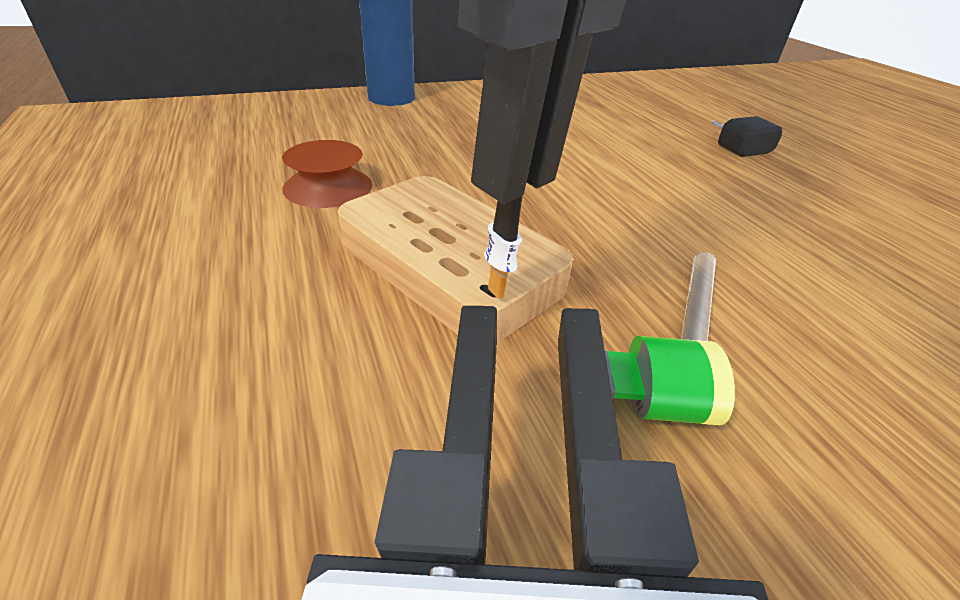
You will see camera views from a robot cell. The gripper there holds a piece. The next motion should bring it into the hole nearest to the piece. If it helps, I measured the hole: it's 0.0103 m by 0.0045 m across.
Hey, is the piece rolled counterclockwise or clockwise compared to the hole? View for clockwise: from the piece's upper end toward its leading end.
Clockwise

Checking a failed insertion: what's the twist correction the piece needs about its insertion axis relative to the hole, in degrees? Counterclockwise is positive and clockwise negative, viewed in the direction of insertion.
10°

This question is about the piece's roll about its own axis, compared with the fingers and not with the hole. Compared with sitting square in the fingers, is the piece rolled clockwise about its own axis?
Yes

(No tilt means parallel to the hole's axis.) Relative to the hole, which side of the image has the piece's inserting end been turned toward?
Left

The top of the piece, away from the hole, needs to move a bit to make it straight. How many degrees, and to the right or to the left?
2° to the left

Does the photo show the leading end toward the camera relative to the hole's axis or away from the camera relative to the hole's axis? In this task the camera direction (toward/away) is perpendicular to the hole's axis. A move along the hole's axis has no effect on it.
Toward

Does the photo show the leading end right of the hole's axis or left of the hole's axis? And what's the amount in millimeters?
Right, 2.9 mm

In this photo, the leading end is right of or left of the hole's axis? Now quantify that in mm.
Right, 2.9 mm
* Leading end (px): [496, 292]
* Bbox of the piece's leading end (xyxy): [488, 286, 503, 298]
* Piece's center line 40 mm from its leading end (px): [507, 211]
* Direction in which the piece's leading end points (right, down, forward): [-0.09, 0.75, 0.66]
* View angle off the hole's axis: 51°
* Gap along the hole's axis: 3.7 mm
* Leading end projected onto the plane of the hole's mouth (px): [495, 298]
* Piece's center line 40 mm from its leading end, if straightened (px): [504, 210]
